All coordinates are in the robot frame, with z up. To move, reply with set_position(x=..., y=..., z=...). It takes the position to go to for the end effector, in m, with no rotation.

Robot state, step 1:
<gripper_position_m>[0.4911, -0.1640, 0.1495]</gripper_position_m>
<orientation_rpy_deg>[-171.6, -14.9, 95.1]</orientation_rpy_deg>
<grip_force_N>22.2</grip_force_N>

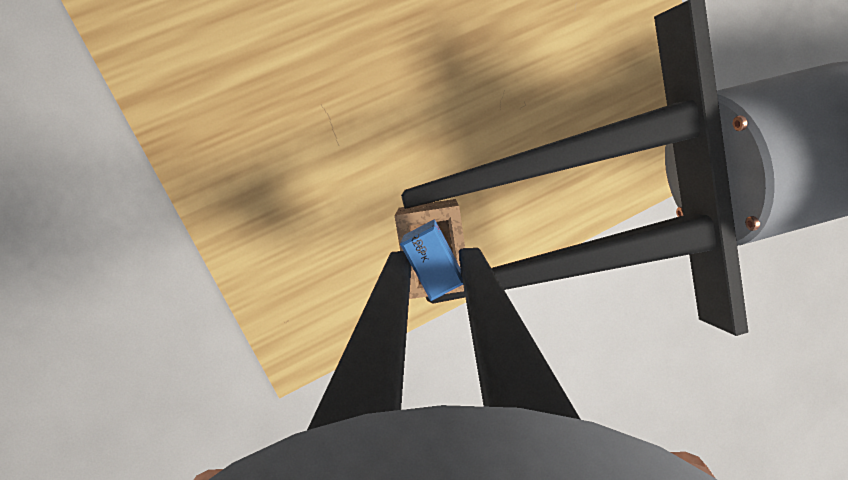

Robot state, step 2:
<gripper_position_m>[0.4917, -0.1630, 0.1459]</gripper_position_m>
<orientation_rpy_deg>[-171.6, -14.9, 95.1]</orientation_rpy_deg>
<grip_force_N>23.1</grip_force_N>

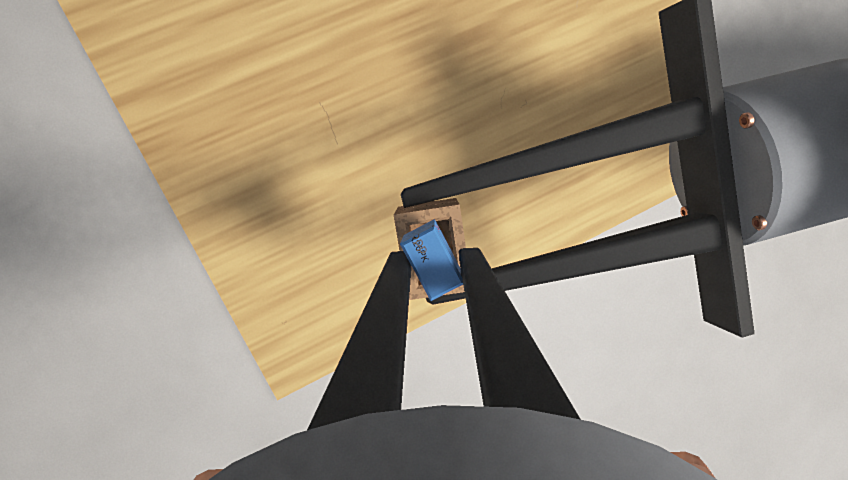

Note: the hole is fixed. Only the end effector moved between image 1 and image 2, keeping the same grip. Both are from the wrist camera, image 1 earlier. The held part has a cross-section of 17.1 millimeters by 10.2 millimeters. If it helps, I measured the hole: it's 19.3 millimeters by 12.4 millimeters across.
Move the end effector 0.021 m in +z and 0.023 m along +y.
set_position(x=0.4917, y=-0.1400, z=0.1669)
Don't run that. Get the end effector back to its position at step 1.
set_position(x=0.4911, y=-0.1640, z=0.1495)
